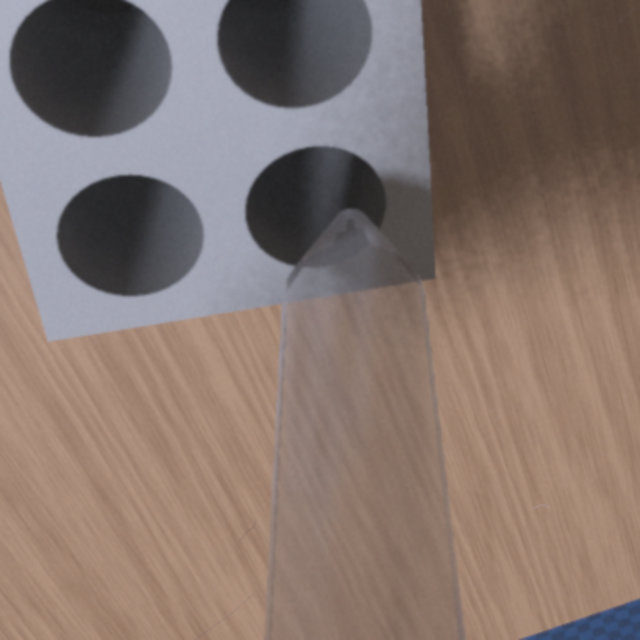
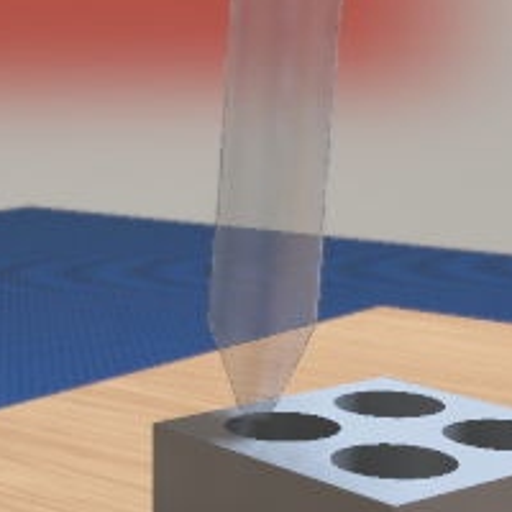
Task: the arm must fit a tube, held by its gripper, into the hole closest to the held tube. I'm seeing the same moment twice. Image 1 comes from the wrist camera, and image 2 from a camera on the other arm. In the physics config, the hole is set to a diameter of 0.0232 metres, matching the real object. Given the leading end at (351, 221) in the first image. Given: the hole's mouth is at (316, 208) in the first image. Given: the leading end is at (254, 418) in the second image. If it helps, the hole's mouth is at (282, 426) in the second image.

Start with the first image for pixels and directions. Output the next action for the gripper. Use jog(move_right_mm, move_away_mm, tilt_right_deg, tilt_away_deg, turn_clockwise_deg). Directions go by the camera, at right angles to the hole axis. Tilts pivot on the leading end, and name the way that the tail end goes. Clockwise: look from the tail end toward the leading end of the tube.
jog(-5.0, -2.9, 9, -3, 0)
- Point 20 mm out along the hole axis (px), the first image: (333, 279)
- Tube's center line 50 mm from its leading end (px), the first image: (358, 467)
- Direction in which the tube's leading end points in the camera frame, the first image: [-0.01, -0.56, 0.83]
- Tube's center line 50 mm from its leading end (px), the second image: (273, 165)
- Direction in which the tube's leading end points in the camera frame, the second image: [-0.06, 0.99, 0.10]
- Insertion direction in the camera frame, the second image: [0.01, 0.97, 0.24]
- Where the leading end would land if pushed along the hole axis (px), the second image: (254, 428)
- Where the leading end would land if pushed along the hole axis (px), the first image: (349, 215)
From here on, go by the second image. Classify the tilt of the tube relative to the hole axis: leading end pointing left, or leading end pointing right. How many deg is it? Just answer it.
Left, 3°
